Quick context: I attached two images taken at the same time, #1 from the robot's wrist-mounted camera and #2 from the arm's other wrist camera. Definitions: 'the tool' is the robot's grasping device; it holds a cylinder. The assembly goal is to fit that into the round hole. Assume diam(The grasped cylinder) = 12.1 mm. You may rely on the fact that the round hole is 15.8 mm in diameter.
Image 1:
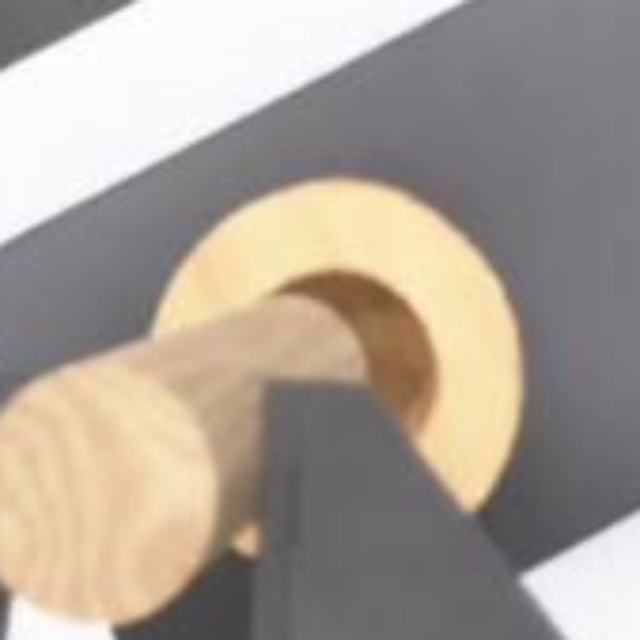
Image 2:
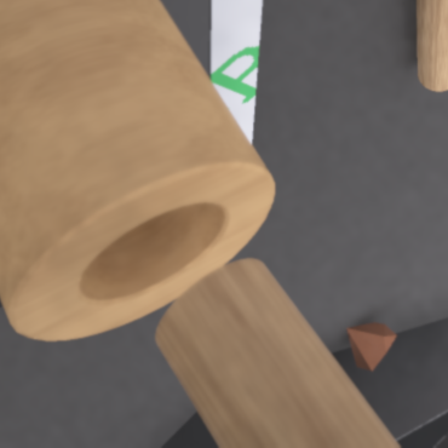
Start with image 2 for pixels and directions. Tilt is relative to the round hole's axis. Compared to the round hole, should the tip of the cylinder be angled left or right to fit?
Right.
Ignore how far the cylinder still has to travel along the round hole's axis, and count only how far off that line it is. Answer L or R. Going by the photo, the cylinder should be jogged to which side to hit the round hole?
L
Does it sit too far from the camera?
No.
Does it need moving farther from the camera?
Yes.
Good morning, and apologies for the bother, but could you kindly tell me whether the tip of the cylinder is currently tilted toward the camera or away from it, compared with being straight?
Away
